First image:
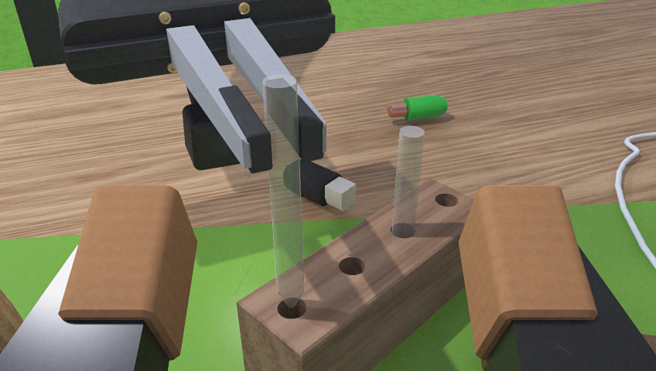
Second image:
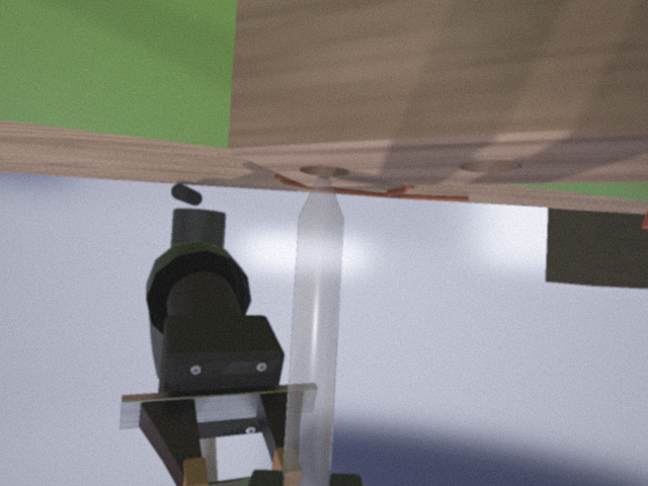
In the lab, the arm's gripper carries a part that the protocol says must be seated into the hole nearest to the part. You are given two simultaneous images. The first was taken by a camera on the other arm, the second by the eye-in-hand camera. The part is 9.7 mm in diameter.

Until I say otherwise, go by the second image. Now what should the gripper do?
It's lined up and straight, so slide it straight in.
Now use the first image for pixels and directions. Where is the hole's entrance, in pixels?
(292, 308)
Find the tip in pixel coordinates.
(291, 305)
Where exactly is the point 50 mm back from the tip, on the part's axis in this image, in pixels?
(285, 194)
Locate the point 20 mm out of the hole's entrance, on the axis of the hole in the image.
(289, 267)
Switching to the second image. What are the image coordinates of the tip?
(323, 177)
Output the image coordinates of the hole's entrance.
(324, 171)
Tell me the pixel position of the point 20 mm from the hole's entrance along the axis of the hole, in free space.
(319, 266)
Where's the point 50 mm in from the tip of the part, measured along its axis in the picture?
(310, 417)
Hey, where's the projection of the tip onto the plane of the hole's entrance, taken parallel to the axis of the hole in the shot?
(323, 171)
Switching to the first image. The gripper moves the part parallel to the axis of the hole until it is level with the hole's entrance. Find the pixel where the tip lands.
(291, 308)
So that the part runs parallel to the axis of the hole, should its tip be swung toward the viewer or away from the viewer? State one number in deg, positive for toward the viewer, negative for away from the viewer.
0
